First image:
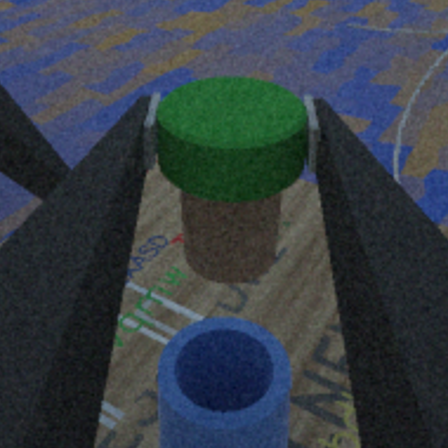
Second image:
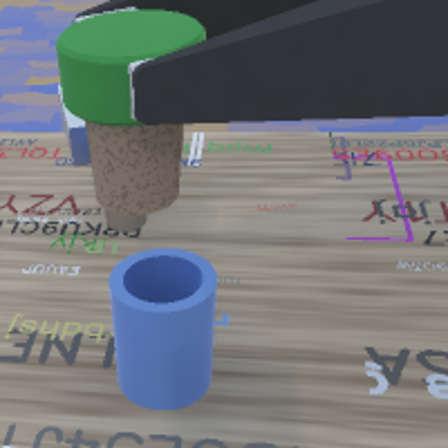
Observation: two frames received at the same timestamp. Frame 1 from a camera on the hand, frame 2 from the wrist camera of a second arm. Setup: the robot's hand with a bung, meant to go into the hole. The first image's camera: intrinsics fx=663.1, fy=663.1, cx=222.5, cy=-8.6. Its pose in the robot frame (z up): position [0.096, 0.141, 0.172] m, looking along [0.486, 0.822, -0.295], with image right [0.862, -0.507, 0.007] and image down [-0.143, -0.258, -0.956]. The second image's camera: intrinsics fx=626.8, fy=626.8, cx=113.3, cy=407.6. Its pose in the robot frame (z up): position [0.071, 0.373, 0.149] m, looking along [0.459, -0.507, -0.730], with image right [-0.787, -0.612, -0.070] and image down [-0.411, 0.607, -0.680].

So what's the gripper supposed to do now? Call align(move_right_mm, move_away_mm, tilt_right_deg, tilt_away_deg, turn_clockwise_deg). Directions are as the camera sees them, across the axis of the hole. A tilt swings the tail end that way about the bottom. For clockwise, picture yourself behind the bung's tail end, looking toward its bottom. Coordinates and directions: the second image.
align(6.2, 1.4, 0, 0, 0)
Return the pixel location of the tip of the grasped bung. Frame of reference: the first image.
[230, 251]
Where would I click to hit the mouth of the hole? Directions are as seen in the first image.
[224, 367]
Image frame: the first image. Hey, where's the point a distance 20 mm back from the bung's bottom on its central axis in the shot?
[231, 176]
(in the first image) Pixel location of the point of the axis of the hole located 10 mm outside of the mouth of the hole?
[224, 333]
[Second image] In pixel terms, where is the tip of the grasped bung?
[137, 193]
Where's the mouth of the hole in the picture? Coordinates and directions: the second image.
[162, 278]
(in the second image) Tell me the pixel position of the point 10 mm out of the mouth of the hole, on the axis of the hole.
[162, 248]
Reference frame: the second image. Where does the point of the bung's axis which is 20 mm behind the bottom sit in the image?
[133, 114]
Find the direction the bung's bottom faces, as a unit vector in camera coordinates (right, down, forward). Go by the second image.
[0.07, 0.68, 0.73]
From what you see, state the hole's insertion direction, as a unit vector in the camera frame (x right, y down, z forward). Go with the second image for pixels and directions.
[0.07, 0.68, 0.73]
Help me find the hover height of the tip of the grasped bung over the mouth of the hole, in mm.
27.9
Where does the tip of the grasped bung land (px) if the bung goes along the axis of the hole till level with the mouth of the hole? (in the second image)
[141, 282]
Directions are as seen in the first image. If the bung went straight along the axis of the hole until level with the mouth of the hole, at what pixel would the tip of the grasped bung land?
[228, 346]
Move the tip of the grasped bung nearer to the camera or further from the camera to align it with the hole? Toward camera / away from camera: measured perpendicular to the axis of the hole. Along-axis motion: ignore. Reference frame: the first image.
nearer
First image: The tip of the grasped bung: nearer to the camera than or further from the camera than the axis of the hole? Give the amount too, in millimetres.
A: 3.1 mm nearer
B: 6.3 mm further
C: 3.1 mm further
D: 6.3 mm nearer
B
